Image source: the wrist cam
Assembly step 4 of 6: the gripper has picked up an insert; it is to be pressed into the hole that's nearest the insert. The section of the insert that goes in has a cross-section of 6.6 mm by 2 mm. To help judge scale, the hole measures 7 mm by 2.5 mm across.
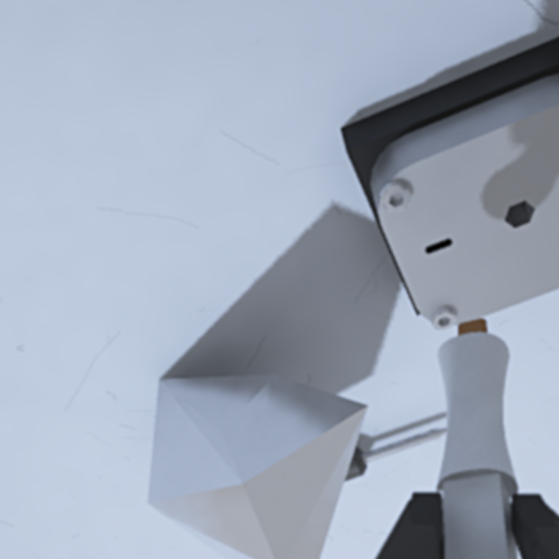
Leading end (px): (472, 323)
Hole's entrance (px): (438, 246)
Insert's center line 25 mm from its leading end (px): (475, 413)
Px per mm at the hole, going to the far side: 3.3
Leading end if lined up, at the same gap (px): (464, 321)
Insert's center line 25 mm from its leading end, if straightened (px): (502, 408)
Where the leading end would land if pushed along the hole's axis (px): (446, 248)
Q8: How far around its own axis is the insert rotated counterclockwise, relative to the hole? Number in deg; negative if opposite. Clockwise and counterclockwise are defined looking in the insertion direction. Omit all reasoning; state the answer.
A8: +1
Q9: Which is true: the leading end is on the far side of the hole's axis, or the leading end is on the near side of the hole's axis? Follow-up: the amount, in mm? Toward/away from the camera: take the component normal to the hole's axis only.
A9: 1.4 mm to the far side
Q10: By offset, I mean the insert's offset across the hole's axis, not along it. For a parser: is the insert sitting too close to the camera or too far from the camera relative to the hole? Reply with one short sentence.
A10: It is too far from the camera.
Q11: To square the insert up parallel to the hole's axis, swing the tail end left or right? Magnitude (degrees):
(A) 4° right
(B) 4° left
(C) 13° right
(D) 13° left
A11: C
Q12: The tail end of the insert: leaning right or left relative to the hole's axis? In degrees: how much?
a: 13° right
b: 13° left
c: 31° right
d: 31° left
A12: b
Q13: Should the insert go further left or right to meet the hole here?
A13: left
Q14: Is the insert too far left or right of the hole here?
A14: right
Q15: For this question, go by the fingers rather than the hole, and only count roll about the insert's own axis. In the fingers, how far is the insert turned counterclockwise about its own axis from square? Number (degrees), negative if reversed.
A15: +18
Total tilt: 13°
